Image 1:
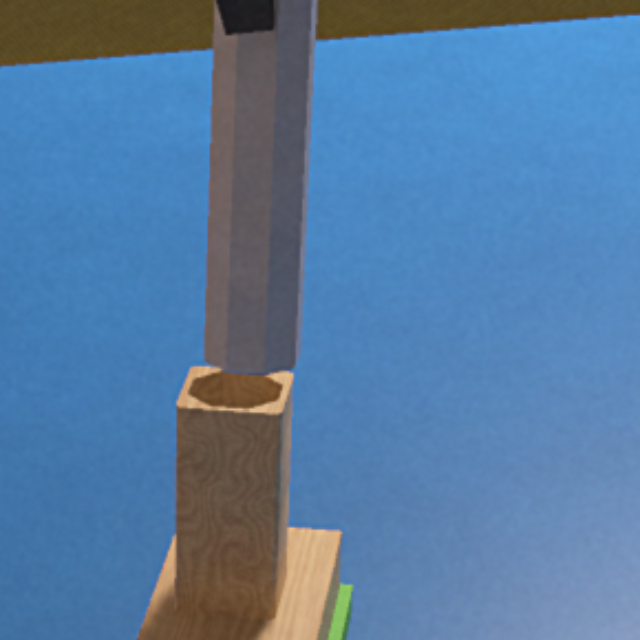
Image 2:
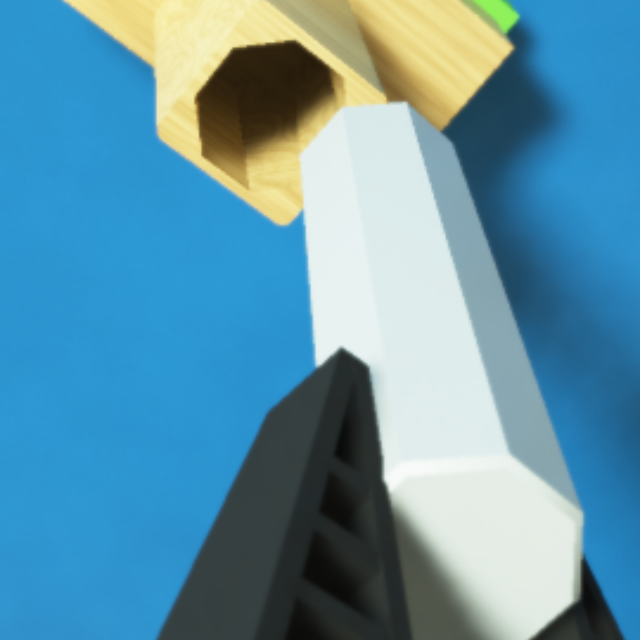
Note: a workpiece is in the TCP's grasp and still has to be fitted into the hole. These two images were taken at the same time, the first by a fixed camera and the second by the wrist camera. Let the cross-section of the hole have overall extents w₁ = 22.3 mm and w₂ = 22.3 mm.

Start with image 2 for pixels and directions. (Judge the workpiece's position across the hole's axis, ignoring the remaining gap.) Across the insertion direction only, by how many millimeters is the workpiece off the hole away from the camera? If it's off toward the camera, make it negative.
+8 mm

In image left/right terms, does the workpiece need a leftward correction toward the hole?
Yes

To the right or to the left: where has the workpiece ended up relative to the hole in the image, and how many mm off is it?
To the right, 12 mm

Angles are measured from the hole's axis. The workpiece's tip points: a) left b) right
b

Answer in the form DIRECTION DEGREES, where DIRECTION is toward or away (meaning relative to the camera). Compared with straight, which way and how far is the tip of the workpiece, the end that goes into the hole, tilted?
away 4

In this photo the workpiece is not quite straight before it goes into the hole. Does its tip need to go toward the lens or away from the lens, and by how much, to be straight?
Toward the lens, 4°

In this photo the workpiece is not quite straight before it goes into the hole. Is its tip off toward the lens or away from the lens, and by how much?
Away from the lens, 4°
